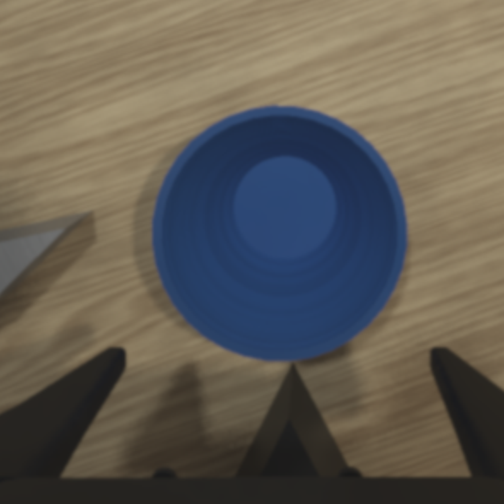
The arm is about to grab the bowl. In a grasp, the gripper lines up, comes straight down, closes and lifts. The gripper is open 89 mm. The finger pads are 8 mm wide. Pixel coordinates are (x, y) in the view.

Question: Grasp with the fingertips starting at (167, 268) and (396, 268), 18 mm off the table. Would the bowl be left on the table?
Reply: No.
